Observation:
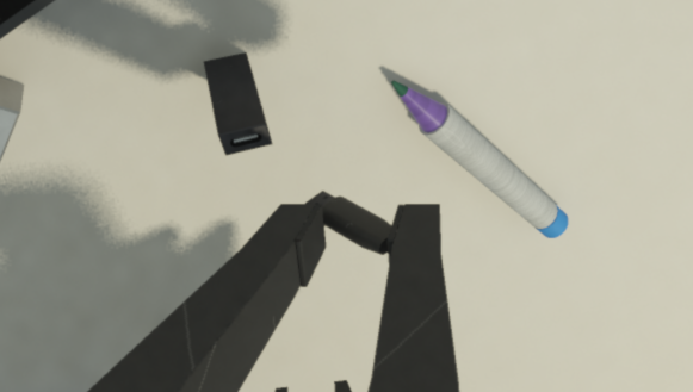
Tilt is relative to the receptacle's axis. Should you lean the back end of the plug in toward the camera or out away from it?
away
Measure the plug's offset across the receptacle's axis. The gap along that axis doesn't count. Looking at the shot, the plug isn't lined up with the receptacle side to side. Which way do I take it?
Left
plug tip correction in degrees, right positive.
31
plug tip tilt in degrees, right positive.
-31
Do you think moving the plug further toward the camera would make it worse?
No
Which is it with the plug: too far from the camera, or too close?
Too far from the camera, 13.9 mm.
